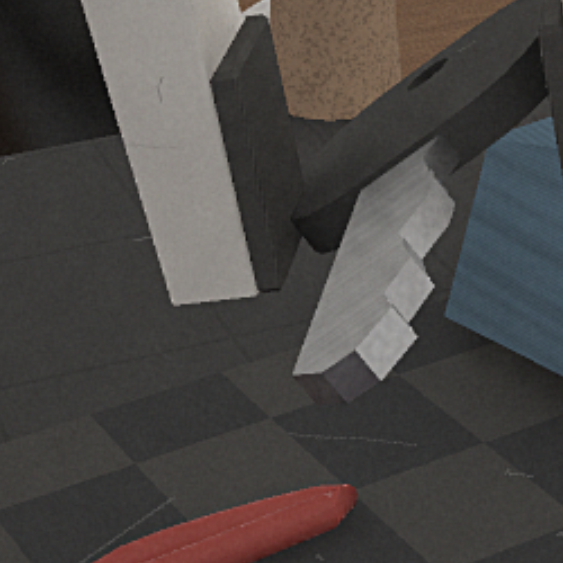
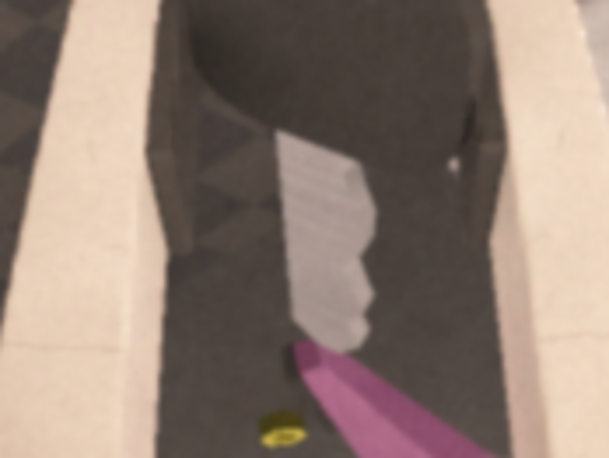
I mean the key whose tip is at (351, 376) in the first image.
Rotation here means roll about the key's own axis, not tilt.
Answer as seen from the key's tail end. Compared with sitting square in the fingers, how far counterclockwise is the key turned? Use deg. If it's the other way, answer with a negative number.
-28.4
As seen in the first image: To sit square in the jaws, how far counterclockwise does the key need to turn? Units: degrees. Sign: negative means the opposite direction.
-28.4
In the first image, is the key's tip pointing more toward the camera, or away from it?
toward
